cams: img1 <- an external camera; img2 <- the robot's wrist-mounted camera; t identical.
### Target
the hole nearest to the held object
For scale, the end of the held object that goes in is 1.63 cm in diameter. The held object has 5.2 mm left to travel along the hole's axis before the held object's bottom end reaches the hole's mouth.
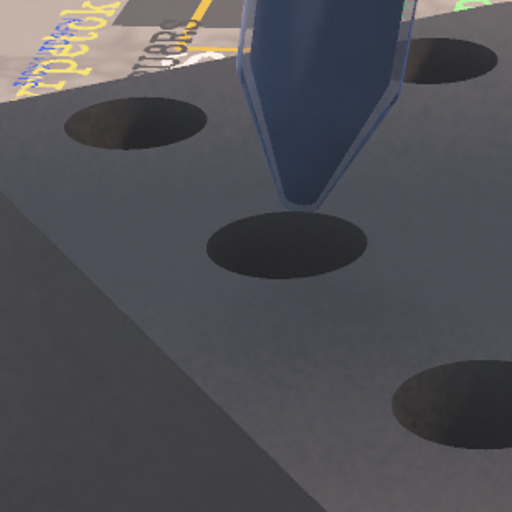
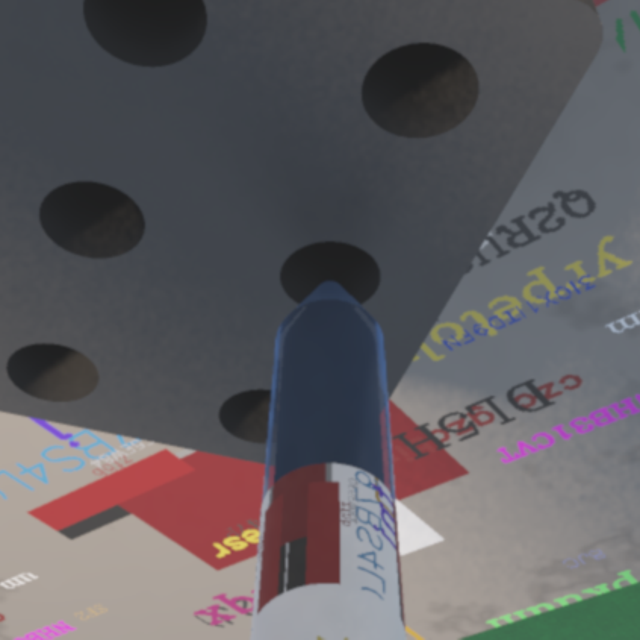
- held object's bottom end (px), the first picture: (300, 202)
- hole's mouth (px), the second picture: (330, 277)
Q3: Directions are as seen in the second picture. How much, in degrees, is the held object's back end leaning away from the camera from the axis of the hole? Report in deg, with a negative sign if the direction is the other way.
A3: -14
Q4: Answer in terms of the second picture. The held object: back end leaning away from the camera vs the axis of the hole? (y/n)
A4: no
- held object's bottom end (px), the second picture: (329, 291)
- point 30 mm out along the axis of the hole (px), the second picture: (330, 426)
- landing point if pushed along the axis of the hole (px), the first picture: (302, 249)
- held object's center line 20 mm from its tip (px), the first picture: (326, 25)
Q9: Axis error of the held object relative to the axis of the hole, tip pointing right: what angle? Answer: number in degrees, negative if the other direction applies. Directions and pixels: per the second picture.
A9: 0
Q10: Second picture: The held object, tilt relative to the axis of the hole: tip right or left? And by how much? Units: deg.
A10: 0 deg
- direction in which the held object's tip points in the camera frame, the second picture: [0.02, -0.46, 0.89]
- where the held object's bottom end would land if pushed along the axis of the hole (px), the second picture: (329, 268)
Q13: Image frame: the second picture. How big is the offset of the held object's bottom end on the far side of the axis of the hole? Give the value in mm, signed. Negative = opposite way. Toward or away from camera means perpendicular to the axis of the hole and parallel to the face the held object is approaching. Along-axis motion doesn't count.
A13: -2.2
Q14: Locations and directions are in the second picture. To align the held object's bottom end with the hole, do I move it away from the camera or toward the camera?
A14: away
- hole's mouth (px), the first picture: (286, 244)
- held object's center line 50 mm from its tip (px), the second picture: (328, 518)
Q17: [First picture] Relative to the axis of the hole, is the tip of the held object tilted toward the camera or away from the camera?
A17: away
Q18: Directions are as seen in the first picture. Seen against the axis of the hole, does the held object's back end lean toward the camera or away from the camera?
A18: toward
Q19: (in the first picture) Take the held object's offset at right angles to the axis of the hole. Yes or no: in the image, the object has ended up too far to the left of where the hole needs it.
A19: No
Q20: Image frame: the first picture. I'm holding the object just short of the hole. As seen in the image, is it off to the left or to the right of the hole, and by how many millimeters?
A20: To the right, 1.6 mm
